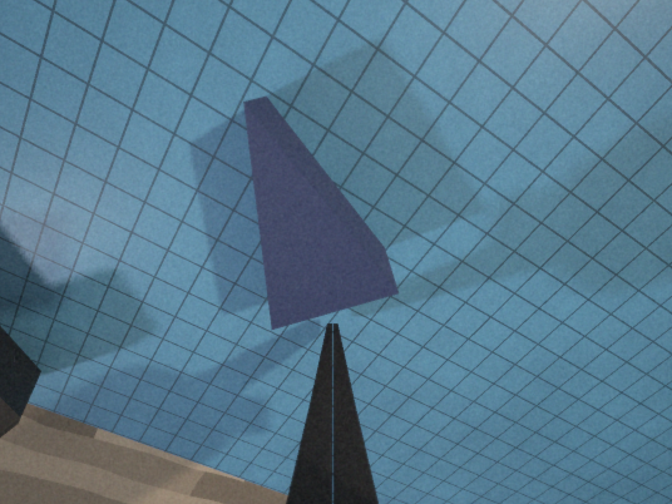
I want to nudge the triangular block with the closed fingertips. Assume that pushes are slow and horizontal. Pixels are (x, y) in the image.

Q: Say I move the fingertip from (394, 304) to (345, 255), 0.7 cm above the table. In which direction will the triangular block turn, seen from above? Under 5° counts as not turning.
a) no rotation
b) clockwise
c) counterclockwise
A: a
